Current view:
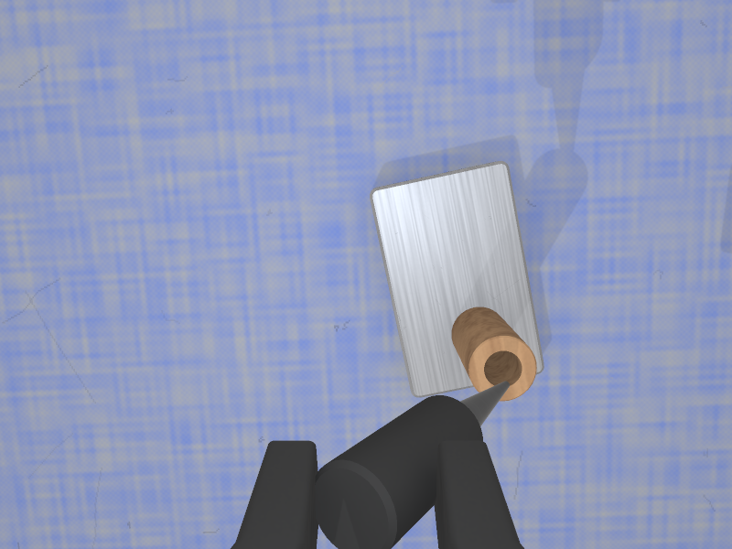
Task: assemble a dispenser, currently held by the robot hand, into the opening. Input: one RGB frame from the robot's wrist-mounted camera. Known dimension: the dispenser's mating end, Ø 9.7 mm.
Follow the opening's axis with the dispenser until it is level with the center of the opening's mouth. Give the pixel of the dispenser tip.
x=503, y=379
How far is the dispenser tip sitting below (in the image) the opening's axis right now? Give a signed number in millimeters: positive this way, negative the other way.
+3.0
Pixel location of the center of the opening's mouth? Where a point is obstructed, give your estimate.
x=503, y=369
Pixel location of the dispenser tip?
x=506, y=384
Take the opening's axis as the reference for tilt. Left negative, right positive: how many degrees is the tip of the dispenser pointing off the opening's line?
32°
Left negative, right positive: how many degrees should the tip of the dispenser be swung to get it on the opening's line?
-32°
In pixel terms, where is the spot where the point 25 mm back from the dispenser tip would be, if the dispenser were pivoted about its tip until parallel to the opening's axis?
x=529, y=421
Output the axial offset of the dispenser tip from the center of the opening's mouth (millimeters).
4.0
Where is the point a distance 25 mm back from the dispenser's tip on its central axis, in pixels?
x=468, y=415
